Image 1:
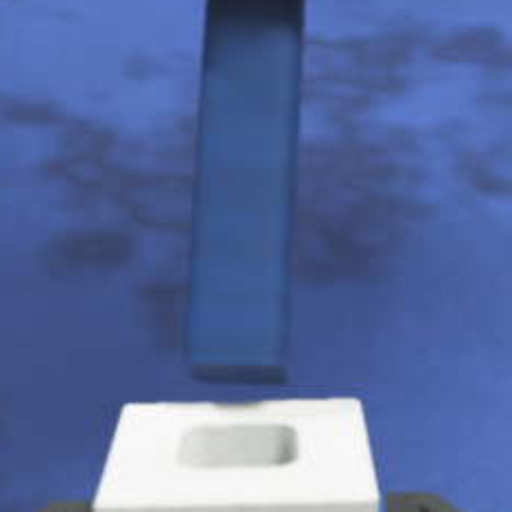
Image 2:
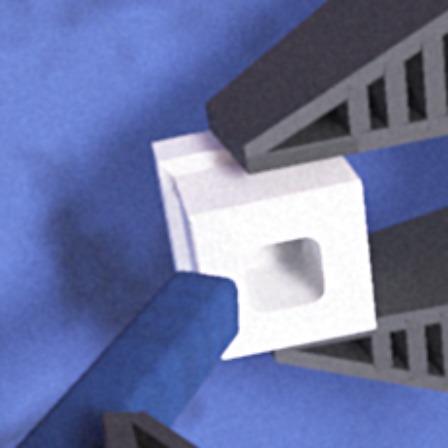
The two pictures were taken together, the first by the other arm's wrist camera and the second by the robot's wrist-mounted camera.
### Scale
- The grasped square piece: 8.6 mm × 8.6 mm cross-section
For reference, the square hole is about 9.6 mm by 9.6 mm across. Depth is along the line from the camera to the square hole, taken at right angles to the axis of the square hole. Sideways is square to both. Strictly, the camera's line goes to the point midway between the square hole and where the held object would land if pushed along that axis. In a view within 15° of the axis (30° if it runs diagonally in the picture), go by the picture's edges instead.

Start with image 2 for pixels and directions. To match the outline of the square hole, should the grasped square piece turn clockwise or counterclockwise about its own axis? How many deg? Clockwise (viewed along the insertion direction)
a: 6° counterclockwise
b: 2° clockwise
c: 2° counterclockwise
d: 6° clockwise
a
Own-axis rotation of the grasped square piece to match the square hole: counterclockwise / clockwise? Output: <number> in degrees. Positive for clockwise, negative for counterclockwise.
-6
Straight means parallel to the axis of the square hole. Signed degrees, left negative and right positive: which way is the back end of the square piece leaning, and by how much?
-29°
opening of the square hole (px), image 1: (238, 445)
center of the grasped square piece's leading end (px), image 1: (236, 374)
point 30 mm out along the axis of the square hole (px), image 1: (224, 59)
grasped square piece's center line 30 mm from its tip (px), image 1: (253, 52)
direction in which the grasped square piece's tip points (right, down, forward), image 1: [-0.05, 0.97, -0.23]
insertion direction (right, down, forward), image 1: [0.03, 0.95, 0.30]
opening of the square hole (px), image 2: (285, 275)
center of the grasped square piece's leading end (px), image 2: (206, 304)
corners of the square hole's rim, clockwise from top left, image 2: (240, 249), (320, 232), (328, 301), (251, 317)
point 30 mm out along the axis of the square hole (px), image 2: (352, 414)
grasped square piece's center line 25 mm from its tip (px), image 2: (116, 413)
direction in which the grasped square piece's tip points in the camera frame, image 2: [0.49, -0.43, 0.76]
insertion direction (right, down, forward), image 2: [-0.03, -0.46, 0.89]
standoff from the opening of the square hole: 2 mm
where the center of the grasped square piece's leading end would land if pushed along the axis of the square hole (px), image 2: (203, 295)
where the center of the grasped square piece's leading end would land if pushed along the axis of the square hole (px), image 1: (237, 401)
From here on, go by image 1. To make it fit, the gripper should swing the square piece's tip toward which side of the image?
Right
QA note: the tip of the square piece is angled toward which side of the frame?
Left
